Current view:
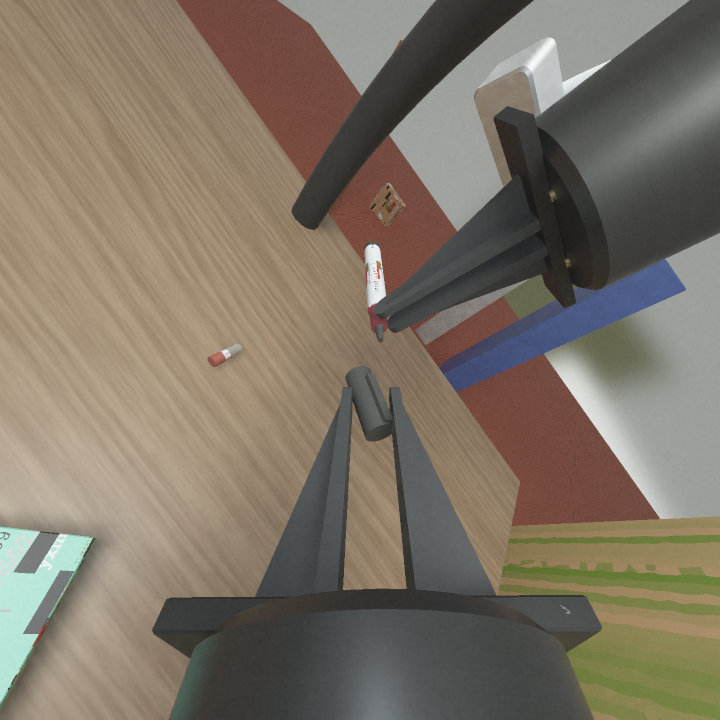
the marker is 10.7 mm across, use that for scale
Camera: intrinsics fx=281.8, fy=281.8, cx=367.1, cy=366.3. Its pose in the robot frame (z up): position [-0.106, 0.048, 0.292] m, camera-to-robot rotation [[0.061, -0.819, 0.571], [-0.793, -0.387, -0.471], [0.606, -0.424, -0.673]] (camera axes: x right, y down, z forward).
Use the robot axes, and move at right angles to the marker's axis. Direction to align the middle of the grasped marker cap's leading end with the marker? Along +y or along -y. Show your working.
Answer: Move right ≈ 12.7 mm, along [0.10, -0.77, 0.63]
Move to the far side ≈ -5.6 mm, along [-0.12, -0.64, -0.76]
y: 12.7 × -0.77 + -5.6 × -0.64 = -6.2 mm
So: -y
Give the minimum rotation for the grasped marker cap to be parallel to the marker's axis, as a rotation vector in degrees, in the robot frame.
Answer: [-2, -9, -13]
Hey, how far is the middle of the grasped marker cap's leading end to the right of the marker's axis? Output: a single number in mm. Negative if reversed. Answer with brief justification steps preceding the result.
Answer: Leading end at (358, 374), marker at (380, 340)
Gap along the axis ≈ 19.2 mm
Pushed straight on, it lands at (357, 348)
Its miss has a component of 22.9 px left
Scale that way ≈ 1.81 px/mm
Offset = 22.9 / 1.81 = 12.7 mm
So: -12.7
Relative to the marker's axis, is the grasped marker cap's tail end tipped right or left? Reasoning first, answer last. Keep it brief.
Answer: Leading end at (358, 374)
30 mm back along its center line: (377, 424)
If it were straight, that would be at (358, 426)
The difference has a component of 18.1 px right
At about 2.24 px/mm, that's 18.1 / 2.24 = 8.1 mm
Its tail end leans asin(8.1 / 30) = 16° that way, so its leading end points left
So: Right
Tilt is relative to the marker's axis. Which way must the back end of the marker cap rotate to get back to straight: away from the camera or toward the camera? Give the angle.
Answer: Toward the camera, 2°
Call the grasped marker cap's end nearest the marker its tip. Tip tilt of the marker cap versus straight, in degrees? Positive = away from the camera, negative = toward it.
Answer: -2°
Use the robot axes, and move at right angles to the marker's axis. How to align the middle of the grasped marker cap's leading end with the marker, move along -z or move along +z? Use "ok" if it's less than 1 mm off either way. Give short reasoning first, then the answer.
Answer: Move right ≈ 12.7 mm, along [0.10, -0.77, 0.63]
Move to the far side ≈ -5.6 mm, along [-0.12, -0.64, -0.76]
z: 12.7 × 0.63 + -5.6 × -0.76 = 12.3 mm
So: +z
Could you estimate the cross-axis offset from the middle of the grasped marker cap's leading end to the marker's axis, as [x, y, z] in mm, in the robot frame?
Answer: [1.9, -6.1, 12.3]
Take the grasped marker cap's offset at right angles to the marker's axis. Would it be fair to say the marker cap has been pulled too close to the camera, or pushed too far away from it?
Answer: pushed
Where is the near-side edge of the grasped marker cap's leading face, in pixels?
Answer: (357, 366)
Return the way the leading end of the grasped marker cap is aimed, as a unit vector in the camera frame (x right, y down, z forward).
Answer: [-0.30, -0.72, 0.62]
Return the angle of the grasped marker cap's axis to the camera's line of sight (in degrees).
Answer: 53 degrees
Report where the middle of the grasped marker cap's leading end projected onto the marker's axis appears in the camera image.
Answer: (382, 366)
